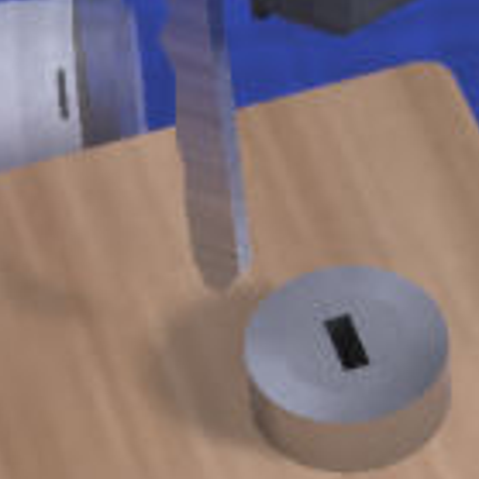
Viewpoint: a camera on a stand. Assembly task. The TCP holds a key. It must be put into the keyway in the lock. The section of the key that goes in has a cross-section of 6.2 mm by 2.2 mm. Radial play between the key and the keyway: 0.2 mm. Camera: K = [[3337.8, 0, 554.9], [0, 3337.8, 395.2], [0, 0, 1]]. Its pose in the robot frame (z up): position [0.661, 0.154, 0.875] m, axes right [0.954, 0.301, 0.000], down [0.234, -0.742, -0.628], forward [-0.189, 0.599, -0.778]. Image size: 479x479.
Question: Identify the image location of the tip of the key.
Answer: [221, 284]
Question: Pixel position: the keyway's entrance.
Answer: [346, 342]
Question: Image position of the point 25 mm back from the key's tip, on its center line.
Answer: [193, 63]
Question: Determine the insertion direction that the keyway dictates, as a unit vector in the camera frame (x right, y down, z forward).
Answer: [0.00, 0.63, 0.78]
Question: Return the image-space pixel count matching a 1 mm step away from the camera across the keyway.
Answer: 8.1
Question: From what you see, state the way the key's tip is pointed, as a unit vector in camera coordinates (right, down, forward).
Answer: [0.04, 0.77, 0.64]
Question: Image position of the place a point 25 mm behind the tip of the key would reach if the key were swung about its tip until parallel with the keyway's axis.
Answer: [199, 99]
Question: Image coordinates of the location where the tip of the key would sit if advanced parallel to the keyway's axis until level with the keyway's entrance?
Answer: [224, 306]
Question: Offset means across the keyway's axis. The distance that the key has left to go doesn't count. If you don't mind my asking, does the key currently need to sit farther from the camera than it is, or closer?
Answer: closer
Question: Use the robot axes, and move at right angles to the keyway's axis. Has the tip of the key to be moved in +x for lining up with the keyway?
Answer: yes
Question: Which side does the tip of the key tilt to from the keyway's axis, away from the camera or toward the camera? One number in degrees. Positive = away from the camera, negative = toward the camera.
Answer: -12
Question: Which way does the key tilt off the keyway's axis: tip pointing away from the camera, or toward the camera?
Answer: toward
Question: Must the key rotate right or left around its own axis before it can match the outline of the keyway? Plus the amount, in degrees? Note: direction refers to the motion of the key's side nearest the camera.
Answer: left, 41°
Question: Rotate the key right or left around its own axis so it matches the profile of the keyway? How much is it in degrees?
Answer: left, 41°
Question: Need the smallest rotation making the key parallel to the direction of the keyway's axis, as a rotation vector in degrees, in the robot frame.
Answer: [10, 5, 0]
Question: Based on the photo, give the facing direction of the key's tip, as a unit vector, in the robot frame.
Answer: [0.09, -0.18, -0.98]
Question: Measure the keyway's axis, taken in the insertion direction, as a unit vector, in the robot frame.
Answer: [0.00, 0.00, -1.00]
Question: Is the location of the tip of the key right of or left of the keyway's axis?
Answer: left
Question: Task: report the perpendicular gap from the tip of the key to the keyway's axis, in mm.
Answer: 12.6 mm
